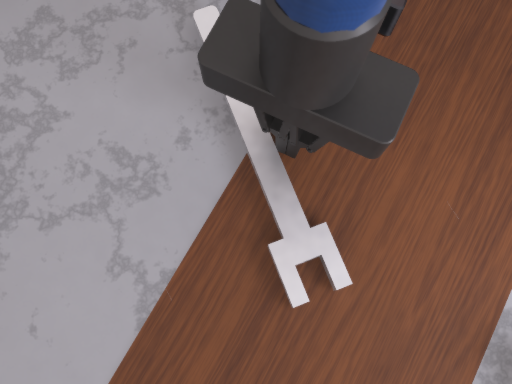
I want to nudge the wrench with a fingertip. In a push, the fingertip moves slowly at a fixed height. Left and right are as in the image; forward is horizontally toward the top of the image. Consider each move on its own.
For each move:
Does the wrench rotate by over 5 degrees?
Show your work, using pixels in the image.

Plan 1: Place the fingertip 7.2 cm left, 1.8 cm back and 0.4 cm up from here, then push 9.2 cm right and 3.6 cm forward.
Center of mass: [263, 156]
Path: [210, 160] to [313, 122]
Looking along the push, its line passes 1.3 cm left of the center of mass.
Pushing on the left turns it clockwise.
Answer: Yes.

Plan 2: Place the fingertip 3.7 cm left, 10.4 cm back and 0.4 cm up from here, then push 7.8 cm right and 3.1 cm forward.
Center of mass: [263, 156]
Path: [248, 258] to [340, 222]
Looking along the push, its line passes 7.9 cm right of the center of mass.
Pushing on the right turns it counterclockwise.
Answer: Yes.

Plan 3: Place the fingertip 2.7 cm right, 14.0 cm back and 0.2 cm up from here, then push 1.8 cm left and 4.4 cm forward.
Center of mass: [263, 156]
Path: [326, 302] to [303, 249]
The line of the push goes through the center of mass.
That leaves almost no lever to turn it.
Answer: No.
